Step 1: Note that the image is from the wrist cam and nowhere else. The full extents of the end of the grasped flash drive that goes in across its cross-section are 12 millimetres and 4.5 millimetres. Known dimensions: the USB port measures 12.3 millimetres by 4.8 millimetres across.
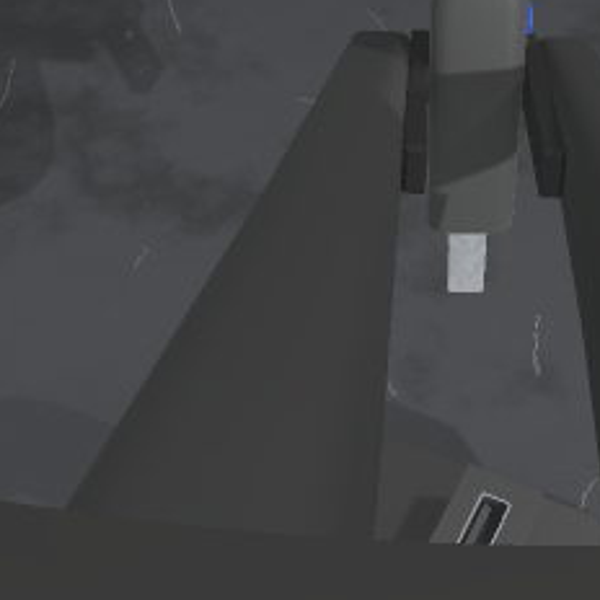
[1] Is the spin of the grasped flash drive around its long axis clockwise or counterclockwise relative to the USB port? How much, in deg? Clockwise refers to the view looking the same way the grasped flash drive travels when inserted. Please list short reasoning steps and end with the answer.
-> Across its tip, its midline runs from (447, 260) to (482, 261)
Matched to the USB port, that would run from (448, 255) to (480, 265)
So it's rolled about 23° counterclockwise
So: 23° counterclockwise
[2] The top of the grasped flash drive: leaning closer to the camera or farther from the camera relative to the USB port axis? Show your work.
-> If it were straight, the grasped flash drive would be seen about 38° from end-on
It's seen about 47° from end-on
Its top leans 47 - 38 = 9° farther from the camera, so its tip points closer to the camera
So: Farther
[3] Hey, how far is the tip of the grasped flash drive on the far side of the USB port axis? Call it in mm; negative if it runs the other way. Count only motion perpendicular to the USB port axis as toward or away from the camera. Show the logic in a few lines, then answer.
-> Tip at (464, 260), USB port at (481, 528)
Gap along the axis ≈ 60.3 mm
Pushed straight in, it lands at (434, 471)
Its miss has a component of 48.3 px farther from the camera
Scale that way ≈ 5.24 px/mm
Offset = 48.3 / 5.24 = 9.2 mm
So: +9.2
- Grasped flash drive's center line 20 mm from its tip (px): (471, 136)
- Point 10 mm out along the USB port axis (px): (488, 504)
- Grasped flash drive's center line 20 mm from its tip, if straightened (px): (478, 156)
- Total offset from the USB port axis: 13.4 mm
